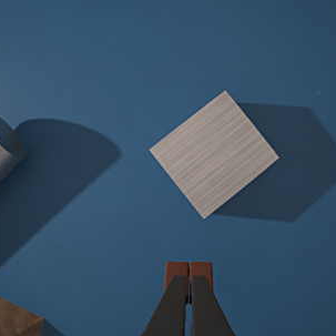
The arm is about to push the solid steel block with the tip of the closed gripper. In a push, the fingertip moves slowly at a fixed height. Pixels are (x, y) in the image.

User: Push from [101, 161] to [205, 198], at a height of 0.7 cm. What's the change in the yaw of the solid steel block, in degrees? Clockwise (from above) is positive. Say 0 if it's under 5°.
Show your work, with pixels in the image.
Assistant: In the image, it goes mostly right.
The center of mass is at [213, 155].
The push's line passes below the center of mass.
Pushing right, below the center of mass, turns it counterclockwise.
Answer: -25
